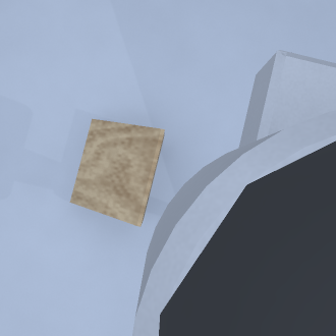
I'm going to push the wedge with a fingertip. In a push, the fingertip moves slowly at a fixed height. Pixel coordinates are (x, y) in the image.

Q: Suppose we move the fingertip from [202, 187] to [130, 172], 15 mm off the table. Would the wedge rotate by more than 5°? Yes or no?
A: No
